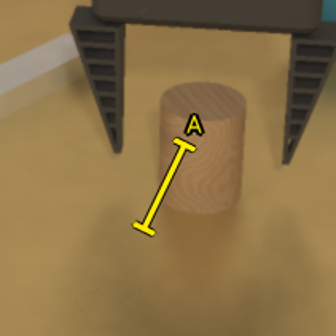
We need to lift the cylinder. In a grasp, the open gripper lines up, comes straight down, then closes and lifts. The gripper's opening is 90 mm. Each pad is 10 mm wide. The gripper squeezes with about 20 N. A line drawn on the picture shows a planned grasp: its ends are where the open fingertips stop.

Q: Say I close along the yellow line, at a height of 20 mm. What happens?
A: A finger hits the cylinder on the way in.
